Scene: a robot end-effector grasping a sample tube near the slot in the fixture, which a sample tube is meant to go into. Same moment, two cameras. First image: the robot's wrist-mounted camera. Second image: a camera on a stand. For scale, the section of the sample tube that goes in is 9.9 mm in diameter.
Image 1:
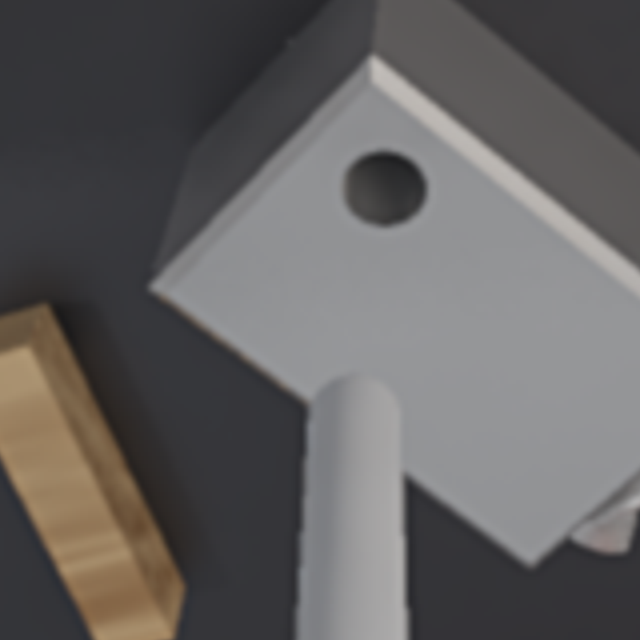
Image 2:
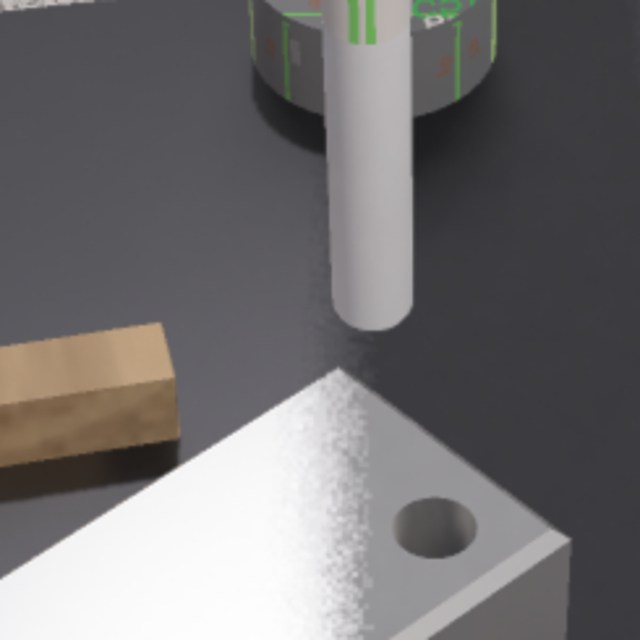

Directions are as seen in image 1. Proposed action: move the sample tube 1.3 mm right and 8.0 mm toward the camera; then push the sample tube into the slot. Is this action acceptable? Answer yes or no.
No. Swing the sample tube's back end 3 degrees left, pivoting on its tip. Then make that move, and slide it straight in.
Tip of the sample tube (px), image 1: (354, 408)
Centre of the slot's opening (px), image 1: (384, 189)
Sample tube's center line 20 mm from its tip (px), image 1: (353, 527)
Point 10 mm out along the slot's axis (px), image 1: (381, 228)
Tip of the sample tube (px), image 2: (372, 305)
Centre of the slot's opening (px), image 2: (434, 527)
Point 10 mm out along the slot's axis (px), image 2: (434, 473)
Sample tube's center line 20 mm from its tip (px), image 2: (370, 181)
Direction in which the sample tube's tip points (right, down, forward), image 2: [0.01, 0.61, 0.79]
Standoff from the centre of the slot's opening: 36.1 mm
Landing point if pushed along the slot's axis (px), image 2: (376, 513)
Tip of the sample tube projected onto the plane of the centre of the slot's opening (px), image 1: (369, 242)
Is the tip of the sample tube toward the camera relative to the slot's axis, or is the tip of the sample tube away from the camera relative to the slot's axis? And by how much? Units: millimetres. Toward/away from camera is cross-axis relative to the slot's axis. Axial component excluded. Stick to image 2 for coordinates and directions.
2.8 mm away
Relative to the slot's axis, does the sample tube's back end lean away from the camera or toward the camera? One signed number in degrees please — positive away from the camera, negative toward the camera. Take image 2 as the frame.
-3
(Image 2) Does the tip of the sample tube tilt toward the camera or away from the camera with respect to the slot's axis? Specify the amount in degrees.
3 degrees away
